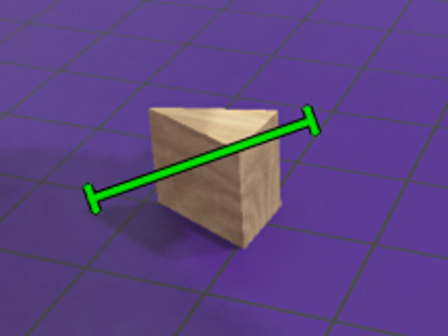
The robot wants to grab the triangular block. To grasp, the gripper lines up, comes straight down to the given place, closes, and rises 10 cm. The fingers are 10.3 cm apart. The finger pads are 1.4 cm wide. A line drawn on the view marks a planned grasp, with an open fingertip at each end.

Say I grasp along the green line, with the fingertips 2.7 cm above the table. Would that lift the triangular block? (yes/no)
yes
